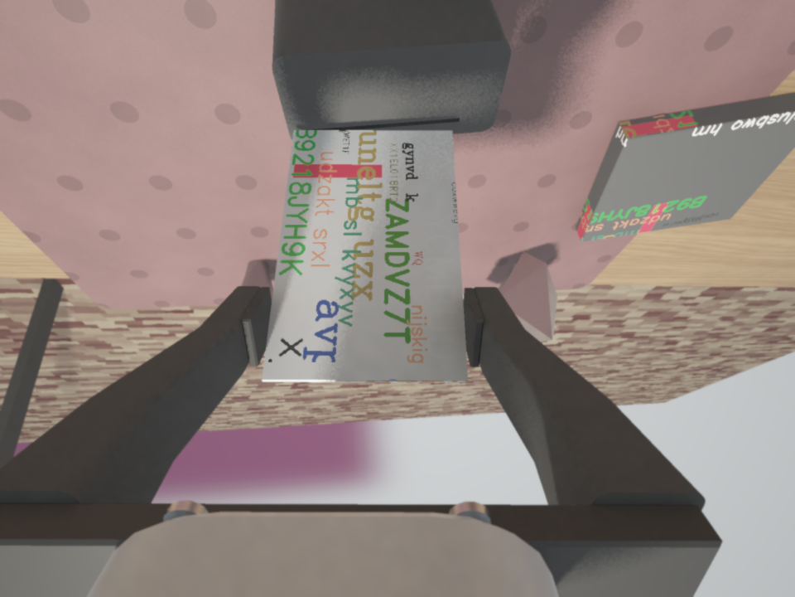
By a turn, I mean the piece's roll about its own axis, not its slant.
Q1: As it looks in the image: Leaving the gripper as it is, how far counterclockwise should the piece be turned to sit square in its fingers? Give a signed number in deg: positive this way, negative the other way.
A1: 0

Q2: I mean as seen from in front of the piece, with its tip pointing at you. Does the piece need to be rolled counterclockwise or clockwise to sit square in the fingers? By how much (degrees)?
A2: 0 deg

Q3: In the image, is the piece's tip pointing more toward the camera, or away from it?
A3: Away

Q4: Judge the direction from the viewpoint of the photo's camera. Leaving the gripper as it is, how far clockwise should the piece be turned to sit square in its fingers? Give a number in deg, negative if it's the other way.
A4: 0
